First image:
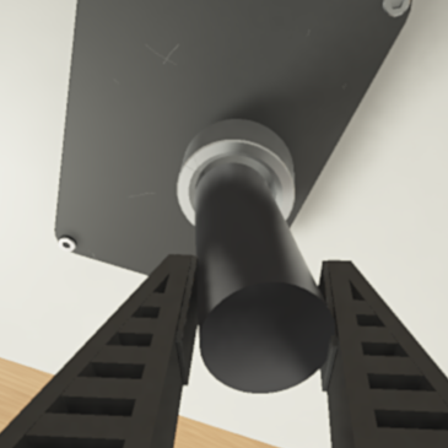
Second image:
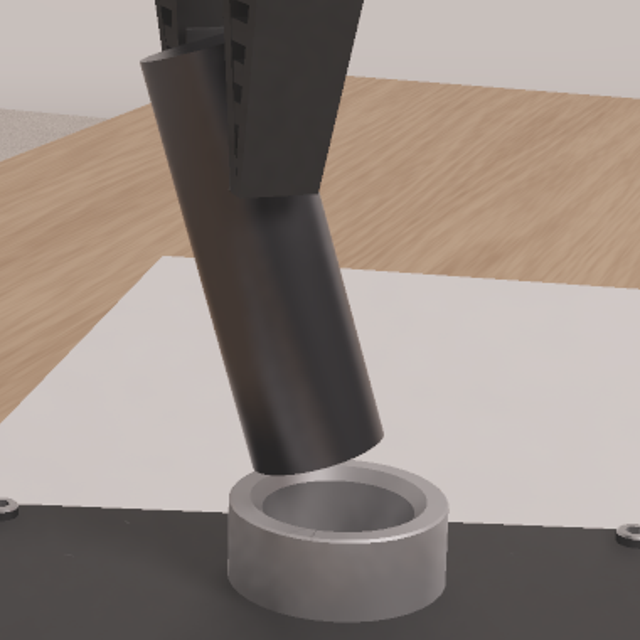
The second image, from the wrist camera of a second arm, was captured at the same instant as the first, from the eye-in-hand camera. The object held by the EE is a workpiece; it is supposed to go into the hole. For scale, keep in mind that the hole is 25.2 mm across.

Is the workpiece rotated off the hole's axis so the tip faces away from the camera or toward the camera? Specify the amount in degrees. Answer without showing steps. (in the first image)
Away, 15°

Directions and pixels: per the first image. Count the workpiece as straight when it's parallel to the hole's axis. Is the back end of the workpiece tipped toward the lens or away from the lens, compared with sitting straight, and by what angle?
Toward the lens, 15°

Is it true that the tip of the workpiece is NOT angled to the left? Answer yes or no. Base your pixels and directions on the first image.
no

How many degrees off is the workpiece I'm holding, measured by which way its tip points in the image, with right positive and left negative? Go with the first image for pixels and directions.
-7°

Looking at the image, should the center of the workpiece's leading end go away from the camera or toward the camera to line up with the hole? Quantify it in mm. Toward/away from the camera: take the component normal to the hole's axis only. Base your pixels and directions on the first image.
Away, 3.8 mm

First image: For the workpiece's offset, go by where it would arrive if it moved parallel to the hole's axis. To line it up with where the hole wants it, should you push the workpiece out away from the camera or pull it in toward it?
Push out
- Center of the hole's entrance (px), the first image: (235, 196)
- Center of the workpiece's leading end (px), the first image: (232, 201)
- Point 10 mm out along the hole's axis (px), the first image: (233, 215)
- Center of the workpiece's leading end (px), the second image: (318, 449)
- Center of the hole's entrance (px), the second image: (338, 497)
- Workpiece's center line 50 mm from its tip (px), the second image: (238, 156)
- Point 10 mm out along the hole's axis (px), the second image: (340, 440)
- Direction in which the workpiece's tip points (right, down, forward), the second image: [0.27, 0.95, 0.14]
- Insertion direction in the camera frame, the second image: [-0.01, 0.97, 0.23]
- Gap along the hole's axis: 8.9 mm
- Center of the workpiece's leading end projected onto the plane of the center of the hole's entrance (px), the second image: (316, 500)
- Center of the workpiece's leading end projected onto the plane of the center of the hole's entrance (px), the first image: (234, 185)
